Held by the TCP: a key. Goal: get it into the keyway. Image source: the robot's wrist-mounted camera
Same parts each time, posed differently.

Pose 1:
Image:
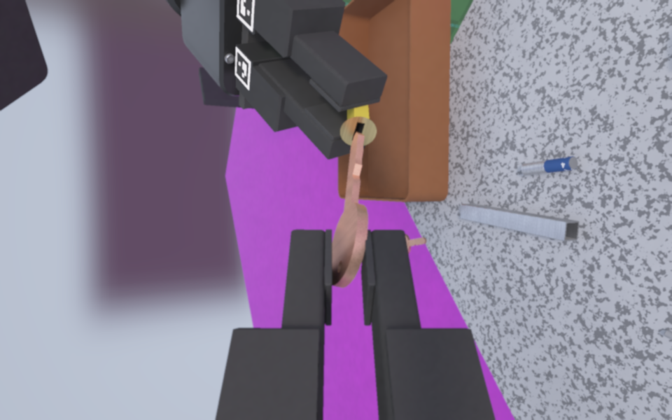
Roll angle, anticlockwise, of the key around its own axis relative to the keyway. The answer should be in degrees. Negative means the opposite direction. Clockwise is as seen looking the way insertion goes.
-8
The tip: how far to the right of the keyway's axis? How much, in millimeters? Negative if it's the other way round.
0.0
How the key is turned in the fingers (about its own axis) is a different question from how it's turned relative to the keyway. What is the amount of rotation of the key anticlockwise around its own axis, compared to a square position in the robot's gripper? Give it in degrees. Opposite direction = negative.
-18
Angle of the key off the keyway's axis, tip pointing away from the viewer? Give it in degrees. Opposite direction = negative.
-13
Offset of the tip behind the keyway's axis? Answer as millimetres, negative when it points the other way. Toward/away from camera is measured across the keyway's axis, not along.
0.0
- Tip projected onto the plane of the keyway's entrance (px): [358, 131]

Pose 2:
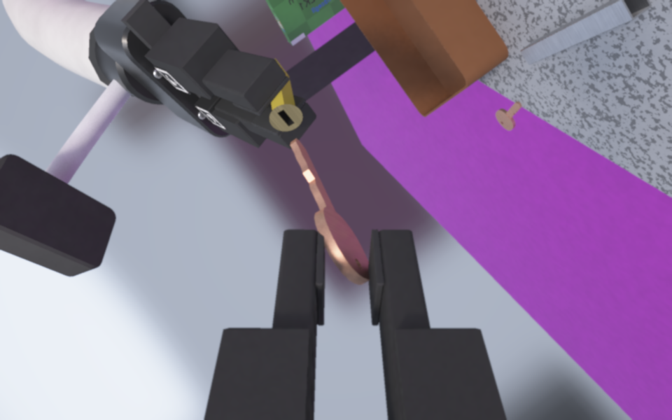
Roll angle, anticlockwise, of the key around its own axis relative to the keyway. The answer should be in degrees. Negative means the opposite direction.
2
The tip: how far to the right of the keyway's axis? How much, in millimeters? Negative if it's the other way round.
1.9
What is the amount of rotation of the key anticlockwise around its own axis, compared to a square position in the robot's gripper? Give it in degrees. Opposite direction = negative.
28
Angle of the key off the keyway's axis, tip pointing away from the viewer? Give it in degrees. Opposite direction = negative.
-10
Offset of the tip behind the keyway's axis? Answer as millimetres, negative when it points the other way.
-6.2
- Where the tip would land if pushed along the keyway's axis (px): [288, 105]

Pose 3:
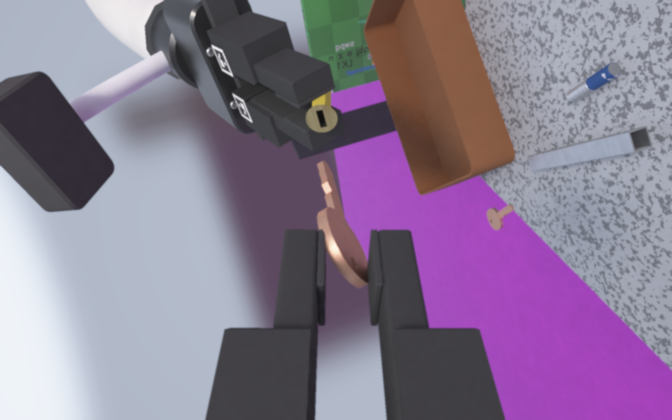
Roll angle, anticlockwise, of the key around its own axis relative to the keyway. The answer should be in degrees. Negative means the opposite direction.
18
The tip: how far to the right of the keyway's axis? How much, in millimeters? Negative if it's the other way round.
1.5
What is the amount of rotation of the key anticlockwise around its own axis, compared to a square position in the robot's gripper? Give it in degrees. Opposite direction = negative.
32
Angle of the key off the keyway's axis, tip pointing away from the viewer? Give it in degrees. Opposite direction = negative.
1
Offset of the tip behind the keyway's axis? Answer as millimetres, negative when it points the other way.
6.2
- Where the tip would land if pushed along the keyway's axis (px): [324, 130]

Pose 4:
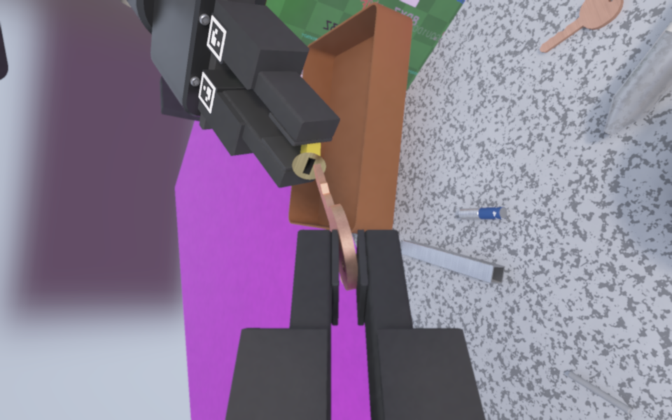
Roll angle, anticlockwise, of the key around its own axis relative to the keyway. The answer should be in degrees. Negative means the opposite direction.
24
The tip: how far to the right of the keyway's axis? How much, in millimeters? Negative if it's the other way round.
3.3
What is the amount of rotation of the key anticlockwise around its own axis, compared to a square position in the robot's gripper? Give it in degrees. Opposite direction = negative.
4
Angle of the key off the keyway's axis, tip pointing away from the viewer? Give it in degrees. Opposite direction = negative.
3
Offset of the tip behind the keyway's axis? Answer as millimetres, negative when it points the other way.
-2.1
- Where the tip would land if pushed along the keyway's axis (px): [316, 162]

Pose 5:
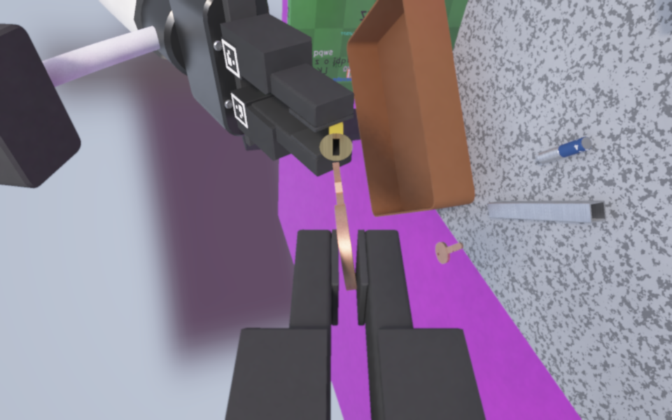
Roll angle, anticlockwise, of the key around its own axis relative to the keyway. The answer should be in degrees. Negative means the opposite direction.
8
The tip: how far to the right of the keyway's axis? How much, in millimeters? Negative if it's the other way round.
0.0
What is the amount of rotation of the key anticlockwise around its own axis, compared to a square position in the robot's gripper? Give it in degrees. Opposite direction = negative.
8
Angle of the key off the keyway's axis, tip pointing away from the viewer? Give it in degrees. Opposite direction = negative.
2
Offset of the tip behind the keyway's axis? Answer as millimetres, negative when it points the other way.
2.3
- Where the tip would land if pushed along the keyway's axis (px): [336, 151]

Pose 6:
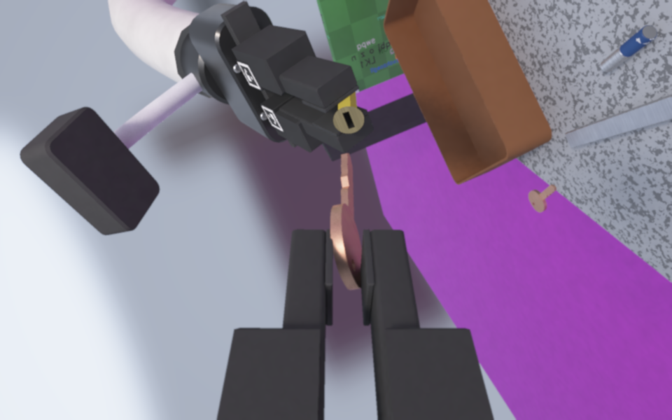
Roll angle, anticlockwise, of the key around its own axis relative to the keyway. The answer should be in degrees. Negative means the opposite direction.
-3
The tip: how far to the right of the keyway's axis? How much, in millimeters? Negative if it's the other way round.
-1.6
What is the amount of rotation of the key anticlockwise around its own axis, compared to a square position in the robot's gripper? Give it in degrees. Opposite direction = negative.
18
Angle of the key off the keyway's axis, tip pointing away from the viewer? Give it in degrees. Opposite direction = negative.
-3
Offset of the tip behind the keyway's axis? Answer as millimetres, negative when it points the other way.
-0.3
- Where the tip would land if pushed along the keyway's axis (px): [345, 119]

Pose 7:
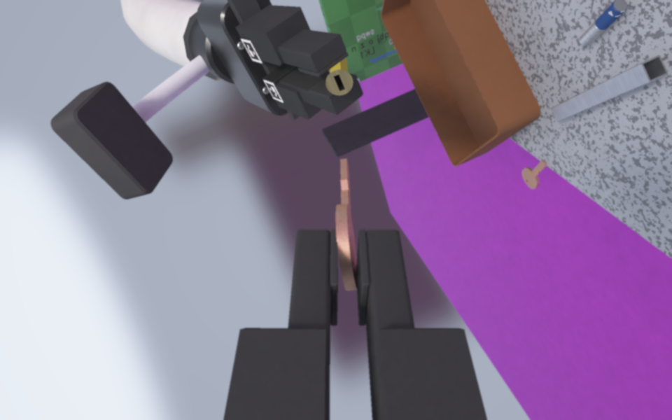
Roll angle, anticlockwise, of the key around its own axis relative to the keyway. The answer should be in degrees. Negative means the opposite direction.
-13
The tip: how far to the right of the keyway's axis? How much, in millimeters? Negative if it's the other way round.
1.5
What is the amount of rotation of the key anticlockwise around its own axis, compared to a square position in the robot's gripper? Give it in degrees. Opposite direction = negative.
9
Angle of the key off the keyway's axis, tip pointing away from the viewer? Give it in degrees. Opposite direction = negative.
0
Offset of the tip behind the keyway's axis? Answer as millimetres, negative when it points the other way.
3.8
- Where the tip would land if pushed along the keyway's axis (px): [342, 89]

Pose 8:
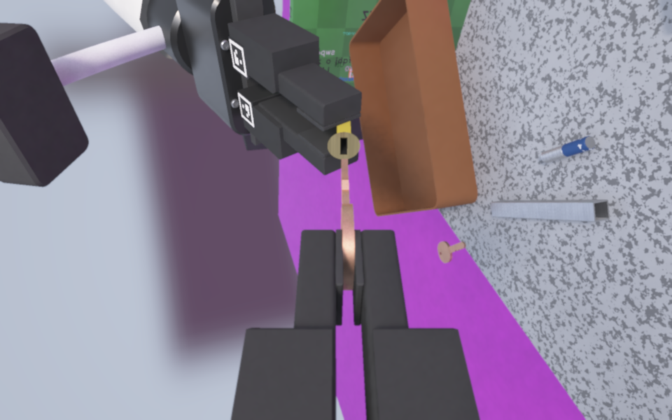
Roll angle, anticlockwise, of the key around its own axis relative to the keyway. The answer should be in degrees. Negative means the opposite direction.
0
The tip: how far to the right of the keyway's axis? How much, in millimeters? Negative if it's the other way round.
0.0
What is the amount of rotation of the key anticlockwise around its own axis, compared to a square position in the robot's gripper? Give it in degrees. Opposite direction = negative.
0
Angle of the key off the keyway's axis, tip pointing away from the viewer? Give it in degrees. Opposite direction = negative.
0
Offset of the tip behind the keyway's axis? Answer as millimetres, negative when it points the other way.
0.0
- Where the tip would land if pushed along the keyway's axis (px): [343, 146]
